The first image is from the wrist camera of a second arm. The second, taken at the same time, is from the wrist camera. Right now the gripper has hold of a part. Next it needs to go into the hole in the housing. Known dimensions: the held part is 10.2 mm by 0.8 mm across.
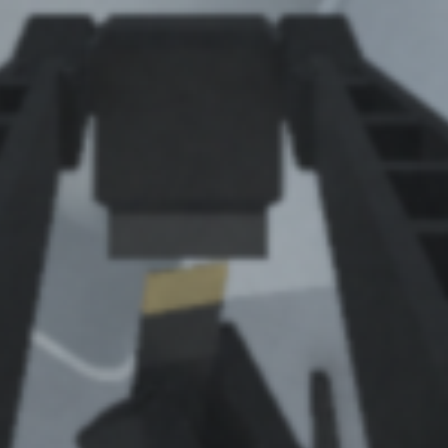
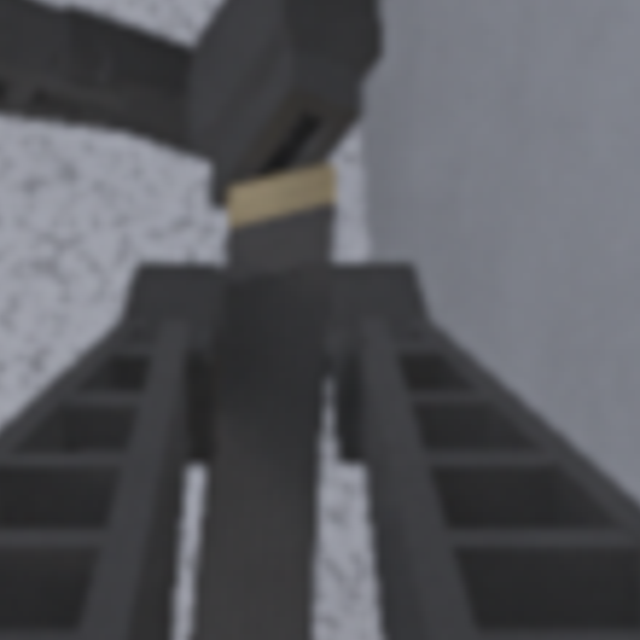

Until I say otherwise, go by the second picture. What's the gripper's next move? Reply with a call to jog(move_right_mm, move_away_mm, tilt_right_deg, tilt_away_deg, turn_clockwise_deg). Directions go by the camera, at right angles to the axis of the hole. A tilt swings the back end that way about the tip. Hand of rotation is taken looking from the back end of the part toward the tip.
jog(0.1, 0.1, 4, -8, -36)
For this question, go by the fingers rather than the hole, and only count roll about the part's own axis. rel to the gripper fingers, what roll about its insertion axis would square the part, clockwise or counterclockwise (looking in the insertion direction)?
clockwise
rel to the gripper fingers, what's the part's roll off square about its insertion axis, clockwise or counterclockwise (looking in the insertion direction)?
counterclockwise
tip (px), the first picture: (188, 268)
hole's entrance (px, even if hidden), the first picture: (188, 245)
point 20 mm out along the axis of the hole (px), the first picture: (189, 429)
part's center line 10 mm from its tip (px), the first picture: (175, 359)
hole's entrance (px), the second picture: (284, 160)
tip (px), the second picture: (283, 178)
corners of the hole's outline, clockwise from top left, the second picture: (304, 114), (326, 122), (265, 204), (243, 197)
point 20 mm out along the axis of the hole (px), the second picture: (287, 339)
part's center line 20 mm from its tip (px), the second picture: (268, 380)
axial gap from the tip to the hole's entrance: 2 mm
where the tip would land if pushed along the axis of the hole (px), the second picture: (283, 159)
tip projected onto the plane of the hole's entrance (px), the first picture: (188, 246)
